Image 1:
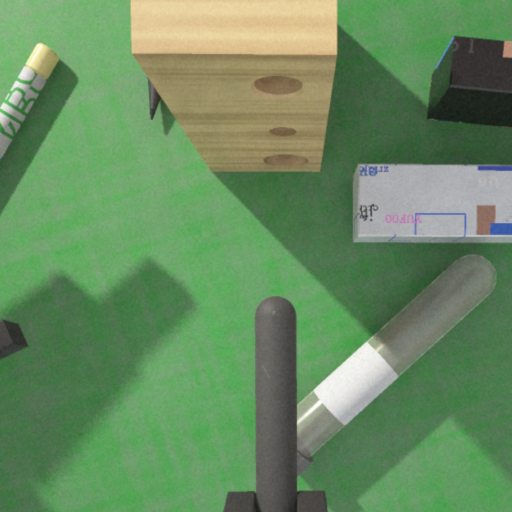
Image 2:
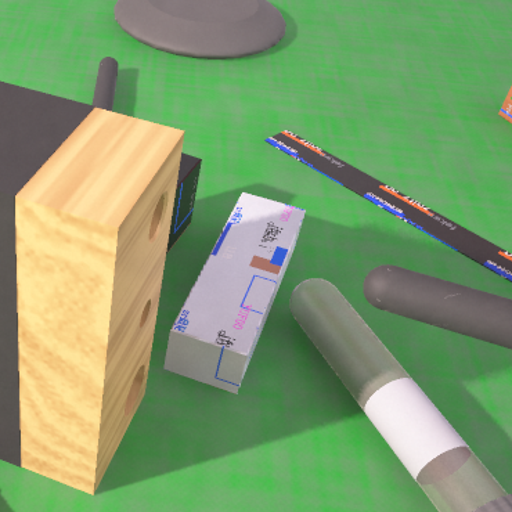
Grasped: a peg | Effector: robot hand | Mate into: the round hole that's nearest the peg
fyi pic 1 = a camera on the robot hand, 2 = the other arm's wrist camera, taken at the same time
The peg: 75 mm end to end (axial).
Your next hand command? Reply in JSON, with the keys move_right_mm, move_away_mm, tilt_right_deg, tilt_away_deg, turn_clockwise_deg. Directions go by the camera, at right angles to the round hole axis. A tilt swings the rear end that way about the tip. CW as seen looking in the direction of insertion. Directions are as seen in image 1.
{"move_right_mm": 1.0, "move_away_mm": 0.1, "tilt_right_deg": 0, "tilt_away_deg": 0, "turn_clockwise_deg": 0}
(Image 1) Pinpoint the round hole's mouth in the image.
[278, 87]
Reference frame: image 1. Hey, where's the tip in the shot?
[275, 296]
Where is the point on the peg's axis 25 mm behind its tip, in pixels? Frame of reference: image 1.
[276, 389]
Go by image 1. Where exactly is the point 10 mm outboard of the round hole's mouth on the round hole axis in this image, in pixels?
[278, 126]
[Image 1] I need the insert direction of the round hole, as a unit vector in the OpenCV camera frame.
[0.00, -1.00, -0.05]
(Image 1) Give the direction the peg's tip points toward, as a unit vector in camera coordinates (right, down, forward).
[0.00, -1.00, -0.05]
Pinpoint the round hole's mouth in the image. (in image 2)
[158, 217]
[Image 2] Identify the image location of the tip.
[364, 280]
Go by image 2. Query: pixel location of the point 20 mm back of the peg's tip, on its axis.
[447, 305]
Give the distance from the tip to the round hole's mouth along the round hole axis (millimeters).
55
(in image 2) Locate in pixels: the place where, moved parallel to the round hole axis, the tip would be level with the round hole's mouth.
[157, 219]
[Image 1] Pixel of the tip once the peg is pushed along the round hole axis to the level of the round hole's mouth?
[274, 87]
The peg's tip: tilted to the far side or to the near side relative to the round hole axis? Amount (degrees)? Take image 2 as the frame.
0°
